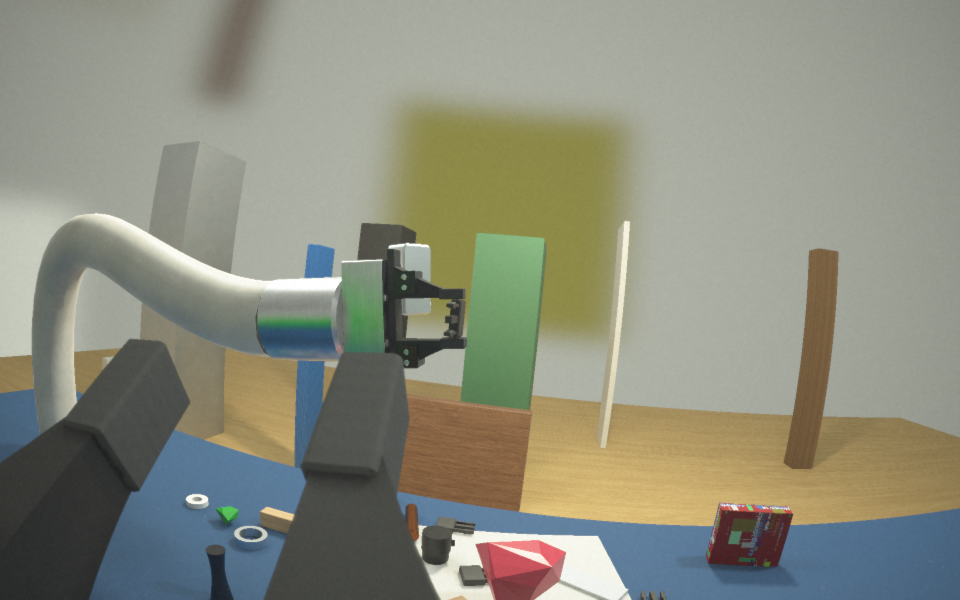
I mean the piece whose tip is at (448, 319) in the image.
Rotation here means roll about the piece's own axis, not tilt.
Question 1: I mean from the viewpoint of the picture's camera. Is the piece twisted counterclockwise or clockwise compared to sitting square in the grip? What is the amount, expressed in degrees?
6.6 degrees clockwise

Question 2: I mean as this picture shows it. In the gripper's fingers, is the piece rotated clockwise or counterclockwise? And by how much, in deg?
6.6 degrees clockwise

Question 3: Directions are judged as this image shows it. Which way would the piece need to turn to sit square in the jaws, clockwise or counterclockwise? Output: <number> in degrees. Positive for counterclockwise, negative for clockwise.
6.6
